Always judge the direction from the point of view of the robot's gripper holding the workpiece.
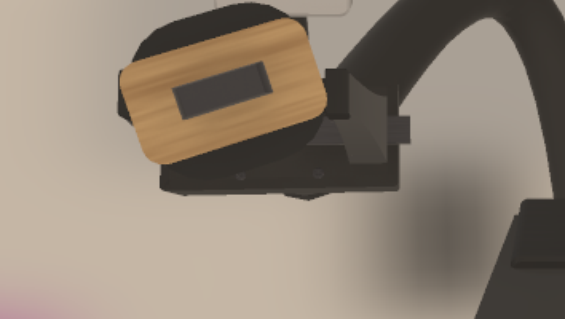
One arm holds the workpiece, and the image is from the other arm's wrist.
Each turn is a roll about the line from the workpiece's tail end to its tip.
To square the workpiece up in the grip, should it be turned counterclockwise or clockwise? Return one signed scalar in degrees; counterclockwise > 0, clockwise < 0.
17
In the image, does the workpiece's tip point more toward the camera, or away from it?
toward
